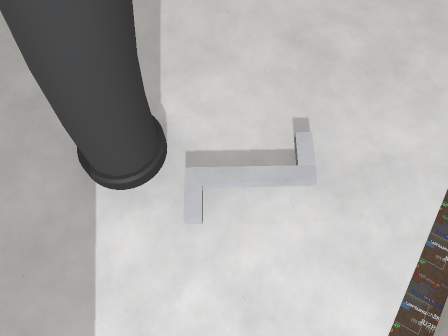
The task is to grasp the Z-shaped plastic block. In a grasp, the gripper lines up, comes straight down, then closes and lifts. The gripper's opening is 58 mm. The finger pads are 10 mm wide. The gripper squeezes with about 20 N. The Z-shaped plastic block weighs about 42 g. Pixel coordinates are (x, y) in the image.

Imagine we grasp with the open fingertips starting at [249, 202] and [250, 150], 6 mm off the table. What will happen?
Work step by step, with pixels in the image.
Way in: clear.
The fingers overlap it by 7 mm from their tips.
Width at the pads: 17 mm
Once gripped, the pads press on it head-on.
Weight: about 42 g
Center of mass: [250, 176], 1 mm horizontally from the middle of where it's gripped
The pads can hold that.
Answer: It's held firmly, and lifts cleanly.
